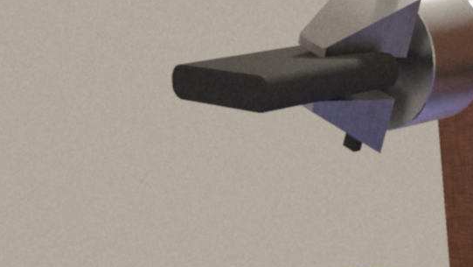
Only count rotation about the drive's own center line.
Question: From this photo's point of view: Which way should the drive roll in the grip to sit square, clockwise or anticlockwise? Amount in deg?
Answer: 19 degrees clockwise
